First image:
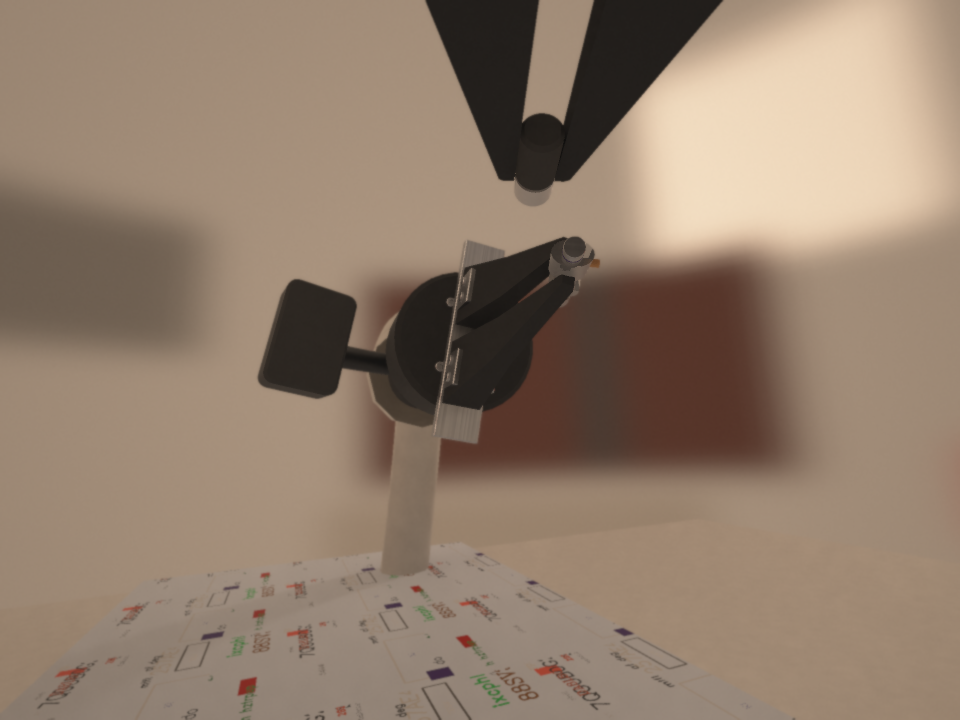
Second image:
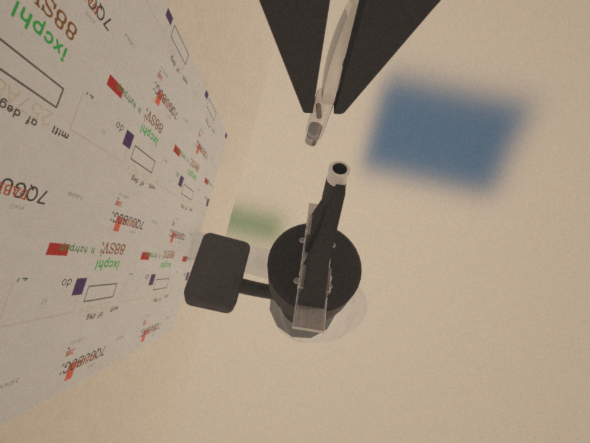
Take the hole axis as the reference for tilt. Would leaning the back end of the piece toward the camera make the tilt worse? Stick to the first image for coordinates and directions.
No
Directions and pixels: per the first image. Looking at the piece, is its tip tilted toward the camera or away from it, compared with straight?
toward
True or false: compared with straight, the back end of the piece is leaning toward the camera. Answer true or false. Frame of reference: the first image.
false
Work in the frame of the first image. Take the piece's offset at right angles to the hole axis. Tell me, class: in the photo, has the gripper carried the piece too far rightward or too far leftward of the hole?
It has carried it too far rightward.
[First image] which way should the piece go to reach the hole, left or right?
left
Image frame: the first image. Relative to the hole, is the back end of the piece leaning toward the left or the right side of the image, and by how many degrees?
Toward the right side, 3 degrees
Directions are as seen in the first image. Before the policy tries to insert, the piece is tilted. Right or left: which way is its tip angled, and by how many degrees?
Left, 3 degrees
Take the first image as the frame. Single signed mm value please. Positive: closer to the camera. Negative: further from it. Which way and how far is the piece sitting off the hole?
11.5
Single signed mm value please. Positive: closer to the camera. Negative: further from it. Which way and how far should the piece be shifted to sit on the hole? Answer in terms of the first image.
-11.5
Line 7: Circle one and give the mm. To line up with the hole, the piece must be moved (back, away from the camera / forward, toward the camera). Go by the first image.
Back, away from the camera, 11.5 mm
